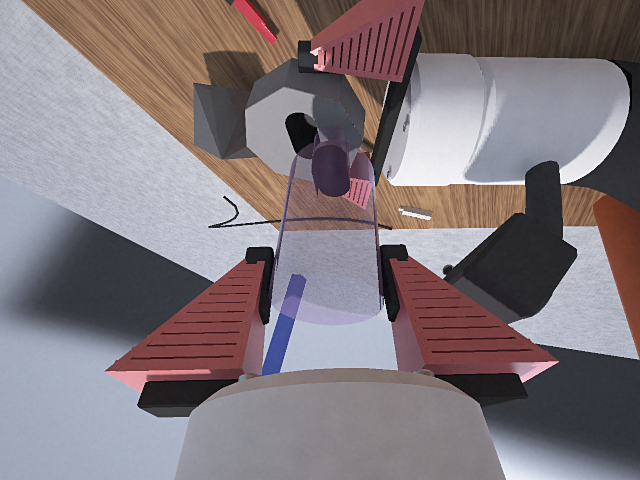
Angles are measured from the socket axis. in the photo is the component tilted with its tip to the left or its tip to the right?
left
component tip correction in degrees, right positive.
2
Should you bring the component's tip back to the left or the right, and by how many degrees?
The right, 2°
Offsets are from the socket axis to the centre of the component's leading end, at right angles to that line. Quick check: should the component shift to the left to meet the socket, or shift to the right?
It should shift to the left.
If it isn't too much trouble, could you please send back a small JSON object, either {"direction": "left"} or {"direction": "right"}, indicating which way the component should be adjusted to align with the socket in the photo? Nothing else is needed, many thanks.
{"direction": "left"}
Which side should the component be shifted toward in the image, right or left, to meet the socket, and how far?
Left, 15.5 mm
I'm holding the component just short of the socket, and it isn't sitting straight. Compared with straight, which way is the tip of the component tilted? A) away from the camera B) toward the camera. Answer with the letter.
A
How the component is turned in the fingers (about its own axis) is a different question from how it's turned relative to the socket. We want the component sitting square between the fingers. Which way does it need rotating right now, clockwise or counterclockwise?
It needs rotating clockwise, by 9°.
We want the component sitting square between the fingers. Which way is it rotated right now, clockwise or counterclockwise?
Right now it's rotated counterclockwise, by 9°.
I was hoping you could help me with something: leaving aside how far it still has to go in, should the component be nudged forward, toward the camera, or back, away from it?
back
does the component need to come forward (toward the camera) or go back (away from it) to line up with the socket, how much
back, 4.9 mm
